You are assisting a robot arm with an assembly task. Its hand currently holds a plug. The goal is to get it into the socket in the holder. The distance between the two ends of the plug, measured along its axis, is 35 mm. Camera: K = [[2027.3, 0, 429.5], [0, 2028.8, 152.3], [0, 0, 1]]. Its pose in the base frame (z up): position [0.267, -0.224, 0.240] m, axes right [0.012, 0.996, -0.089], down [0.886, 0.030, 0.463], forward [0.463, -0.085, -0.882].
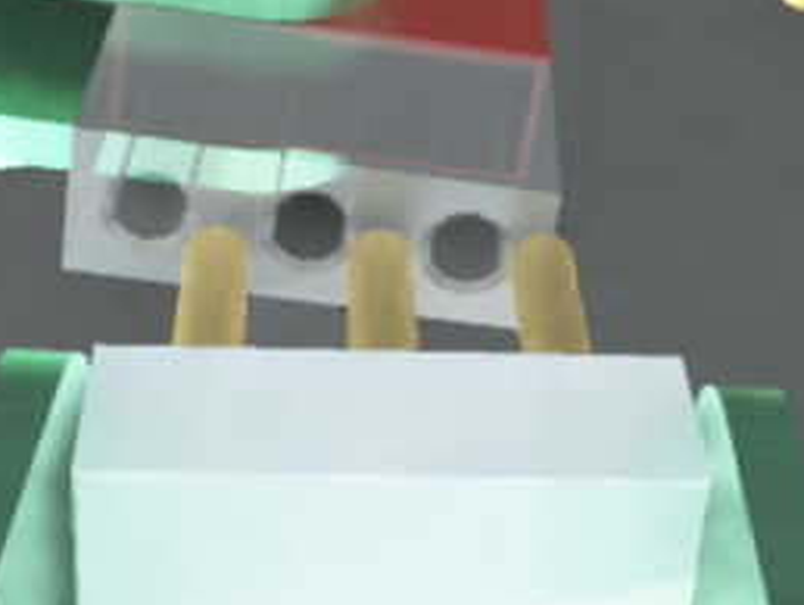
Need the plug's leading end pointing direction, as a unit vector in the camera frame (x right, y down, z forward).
[-0.04, -0.48, 0.88]
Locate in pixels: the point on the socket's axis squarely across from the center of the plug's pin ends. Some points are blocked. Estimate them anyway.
(307, 243)
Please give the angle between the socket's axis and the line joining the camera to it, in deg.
31°
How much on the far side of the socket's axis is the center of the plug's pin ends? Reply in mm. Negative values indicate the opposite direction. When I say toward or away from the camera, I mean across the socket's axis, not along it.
0.5
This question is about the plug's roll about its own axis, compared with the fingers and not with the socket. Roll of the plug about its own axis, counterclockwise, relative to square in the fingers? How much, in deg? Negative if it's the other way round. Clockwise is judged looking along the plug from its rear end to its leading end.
0
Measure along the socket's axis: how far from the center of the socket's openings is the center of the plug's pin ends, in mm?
1.6 mm
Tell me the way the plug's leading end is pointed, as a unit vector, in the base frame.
[-0.02, -0.13, -0.99]
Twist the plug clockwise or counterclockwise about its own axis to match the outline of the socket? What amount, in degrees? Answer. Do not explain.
Clockwise, 5°
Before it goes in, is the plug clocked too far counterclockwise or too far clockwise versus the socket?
counterclockwise
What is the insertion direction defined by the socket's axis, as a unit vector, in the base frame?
[-0.01, -0.07, -1.00]
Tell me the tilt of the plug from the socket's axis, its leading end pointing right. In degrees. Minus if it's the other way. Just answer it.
-3
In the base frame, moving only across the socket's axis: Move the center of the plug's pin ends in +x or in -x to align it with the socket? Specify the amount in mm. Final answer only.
-x, 1.2 mm
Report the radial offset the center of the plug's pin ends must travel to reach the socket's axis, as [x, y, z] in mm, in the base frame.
[-1.2, -5.3, 0.4]
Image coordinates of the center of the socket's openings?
(308, 232)
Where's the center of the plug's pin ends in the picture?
(379, 256)
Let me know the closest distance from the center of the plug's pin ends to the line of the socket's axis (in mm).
5.5 mm
